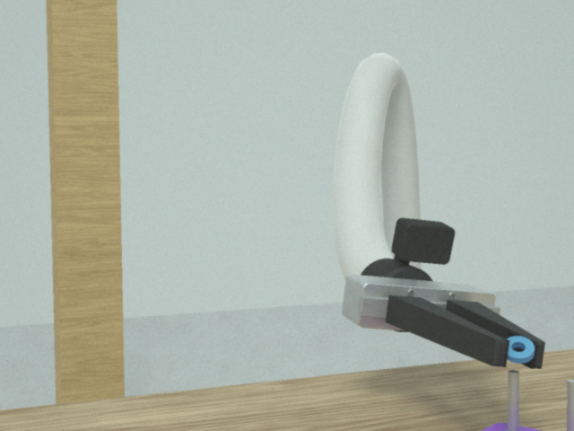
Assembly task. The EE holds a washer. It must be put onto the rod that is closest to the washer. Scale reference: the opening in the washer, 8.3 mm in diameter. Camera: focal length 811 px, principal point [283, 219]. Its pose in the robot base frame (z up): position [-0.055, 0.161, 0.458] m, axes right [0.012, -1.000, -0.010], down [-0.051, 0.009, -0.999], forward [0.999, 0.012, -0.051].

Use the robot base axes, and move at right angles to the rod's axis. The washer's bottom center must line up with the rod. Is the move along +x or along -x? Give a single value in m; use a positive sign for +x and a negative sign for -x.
0.0056
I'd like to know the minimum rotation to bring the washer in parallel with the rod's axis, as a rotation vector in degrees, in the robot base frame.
[9, 34, 0]
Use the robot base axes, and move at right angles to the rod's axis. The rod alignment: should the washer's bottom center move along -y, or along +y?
+y
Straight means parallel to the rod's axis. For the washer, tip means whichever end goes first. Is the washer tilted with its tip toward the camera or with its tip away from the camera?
It's tilted 34.8° with its tip away from the camera.
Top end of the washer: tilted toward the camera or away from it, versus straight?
Toward
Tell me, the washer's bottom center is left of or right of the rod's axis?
right
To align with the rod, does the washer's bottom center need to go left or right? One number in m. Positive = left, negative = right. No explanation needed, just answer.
0.0027
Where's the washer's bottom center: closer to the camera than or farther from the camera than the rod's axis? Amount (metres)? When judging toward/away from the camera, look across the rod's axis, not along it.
Can't tell exactly from this view: somewhere between 0.0100 m closer and 0.0020 m farther. I'd look again from closer, or from another side.
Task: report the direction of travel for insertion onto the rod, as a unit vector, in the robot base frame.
[0.00, 0.00, -1.00]
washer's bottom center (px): [518, 352]
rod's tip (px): [513, 371]
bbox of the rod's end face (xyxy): [508, 370, 519, 372]
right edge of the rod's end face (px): [519, 371]
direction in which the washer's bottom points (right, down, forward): [0.15, 0.79, 0.59]
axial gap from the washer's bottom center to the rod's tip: 0.0130 m
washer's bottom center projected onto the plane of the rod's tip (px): [518, 373]
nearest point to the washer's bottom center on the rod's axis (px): [513, 350]
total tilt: 34.8°
